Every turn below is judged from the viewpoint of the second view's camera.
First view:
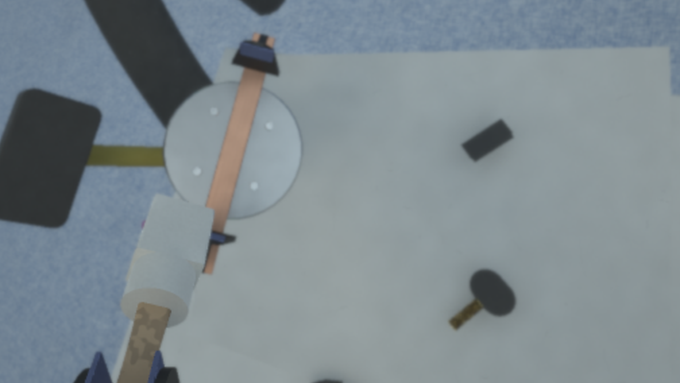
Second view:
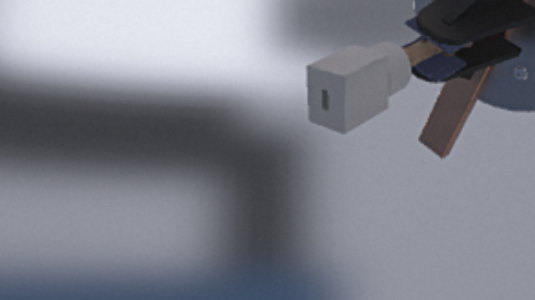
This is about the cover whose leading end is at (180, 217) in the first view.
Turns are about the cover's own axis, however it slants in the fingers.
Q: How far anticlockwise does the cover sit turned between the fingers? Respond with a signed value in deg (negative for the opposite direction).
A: 22
